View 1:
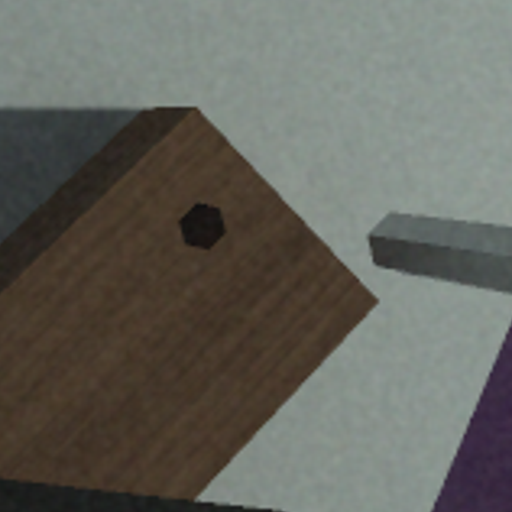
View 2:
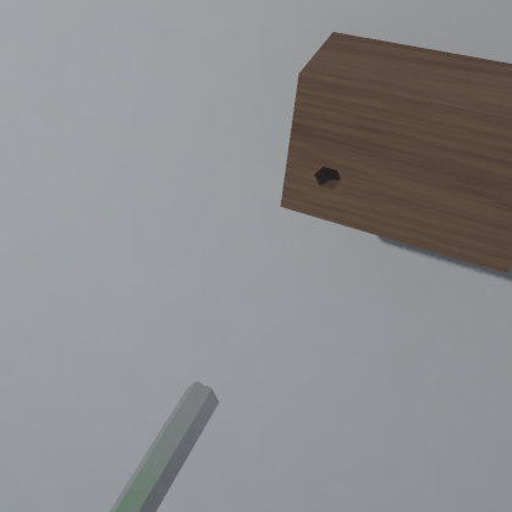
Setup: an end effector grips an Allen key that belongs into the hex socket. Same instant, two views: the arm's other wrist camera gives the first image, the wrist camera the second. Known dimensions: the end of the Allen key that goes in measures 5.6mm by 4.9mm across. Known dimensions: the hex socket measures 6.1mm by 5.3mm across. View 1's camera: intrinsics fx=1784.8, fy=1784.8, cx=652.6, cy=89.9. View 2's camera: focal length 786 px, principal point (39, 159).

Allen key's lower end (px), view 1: (394, 242)
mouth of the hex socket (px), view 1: (202, 226)
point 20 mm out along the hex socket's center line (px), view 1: (253, 235)
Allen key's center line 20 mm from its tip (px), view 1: (490, 257)
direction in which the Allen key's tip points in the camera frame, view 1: [-0.51, 0.01, 0.86]
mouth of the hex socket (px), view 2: (328, 178)
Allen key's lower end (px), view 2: (203, 393)
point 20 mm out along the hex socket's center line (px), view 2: (298, 226)
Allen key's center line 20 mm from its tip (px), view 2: (148, 486)
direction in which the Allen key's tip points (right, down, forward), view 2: [0.55, -0.47, 0.69]
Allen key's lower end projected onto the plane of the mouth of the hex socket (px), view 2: (326, 189)
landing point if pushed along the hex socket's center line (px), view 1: (184, 209)

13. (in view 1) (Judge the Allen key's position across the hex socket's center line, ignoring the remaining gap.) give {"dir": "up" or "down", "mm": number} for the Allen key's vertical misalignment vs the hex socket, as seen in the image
{"dir": "up", "mm": 1.6}

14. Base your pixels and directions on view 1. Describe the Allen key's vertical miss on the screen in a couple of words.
Too far up

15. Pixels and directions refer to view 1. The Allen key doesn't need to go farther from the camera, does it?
Yes, it does.

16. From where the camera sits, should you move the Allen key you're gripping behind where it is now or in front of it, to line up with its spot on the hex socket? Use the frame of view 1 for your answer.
Behind

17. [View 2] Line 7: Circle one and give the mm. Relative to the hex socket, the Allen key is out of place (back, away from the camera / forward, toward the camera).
Back, away from the camera, 2.8 mm
